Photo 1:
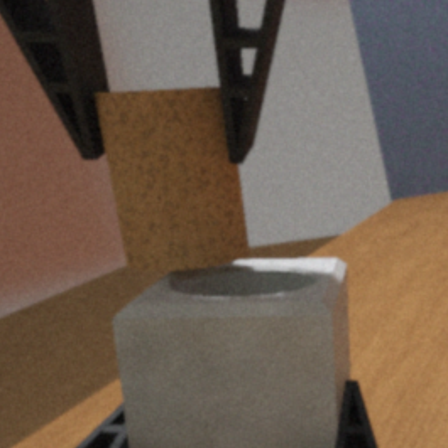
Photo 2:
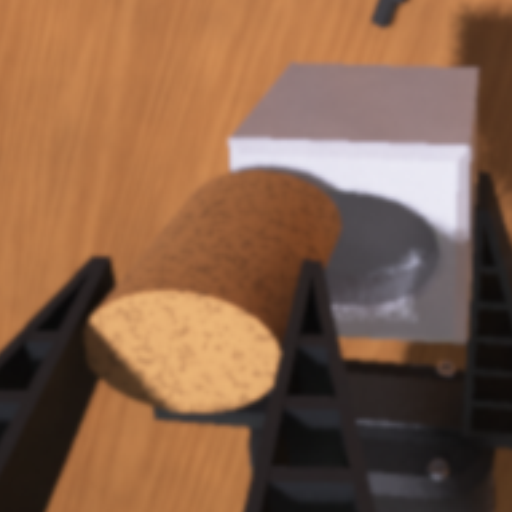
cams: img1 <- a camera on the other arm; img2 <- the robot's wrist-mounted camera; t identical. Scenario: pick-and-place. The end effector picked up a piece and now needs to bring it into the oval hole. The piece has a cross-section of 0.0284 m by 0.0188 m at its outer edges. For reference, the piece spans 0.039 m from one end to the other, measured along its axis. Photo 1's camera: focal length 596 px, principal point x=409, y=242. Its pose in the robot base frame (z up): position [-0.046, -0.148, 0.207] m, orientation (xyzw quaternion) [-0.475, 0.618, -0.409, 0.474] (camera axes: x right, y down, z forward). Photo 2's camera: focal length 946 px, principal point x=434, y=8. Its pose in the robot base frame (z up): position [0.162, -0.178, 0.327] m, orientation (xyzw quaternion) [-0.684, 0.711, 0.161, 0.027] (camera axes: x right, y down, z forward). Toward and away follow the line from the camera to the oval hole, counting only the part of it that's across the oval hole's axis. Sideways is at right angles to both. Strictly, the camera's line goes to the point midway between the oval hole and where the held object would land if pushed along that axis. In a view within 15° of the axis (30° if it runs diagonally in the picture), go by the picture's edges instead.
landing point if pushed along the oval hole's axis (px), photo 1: x=190, y=272
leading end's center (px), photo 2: x=262, y=219
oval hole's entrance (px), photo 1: x=246, y=279
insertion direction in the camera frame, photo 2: [0.07, -0.21, 0.97]
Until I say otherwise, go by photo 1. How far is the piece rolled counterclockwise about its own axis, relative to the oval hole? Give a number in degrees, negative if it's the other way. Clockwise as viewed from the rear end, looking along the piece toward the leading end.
0.6
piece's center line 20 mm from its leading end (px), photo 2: x=225, y=279
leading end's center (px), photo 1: x=189, y=258
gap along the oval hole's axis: 3.4 mm
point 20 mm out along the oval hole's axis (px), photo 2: x=330, y=310
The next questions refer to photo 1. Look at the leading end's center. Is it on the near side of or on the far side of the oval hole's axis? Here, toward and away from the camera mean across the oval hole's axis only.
far side
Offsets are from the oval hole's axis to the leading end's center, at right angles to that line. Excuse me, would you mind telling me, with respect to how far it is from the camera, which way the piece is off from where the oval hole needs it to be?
Too far from the camera
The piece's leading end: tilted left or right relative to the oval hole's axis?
right
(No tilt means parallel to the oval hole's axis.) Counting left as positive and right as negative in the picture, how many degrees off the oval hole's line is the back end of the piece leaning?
2.9°
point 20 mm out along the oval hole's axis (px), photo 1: x=239, y=192
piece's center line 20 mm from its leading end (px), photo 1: x=176, y=175
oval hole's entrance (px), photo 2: x=350, y=252
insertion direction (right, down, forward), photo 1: [0.01, 0.97, 0.23]
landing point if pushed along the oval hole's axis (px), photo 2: x=267, y=211
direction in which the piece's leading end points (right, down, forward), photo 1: [0.05, 0.96, 0.27]
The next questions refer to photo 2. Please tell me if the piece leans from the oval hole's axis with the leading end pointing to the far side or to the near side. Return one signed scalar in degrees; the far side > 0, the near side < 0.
-3.0
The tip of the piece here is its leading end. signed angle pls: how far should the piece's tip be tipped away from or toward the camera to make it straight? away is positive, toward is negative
+3.0°
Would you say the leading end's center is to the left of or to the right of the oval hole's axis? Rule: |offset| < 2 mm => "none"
left
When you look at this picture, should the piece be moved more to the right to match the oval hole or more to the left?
right
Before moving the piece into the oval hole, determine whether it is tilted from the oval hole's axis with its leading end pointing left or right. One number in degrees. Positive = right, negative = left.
1.3
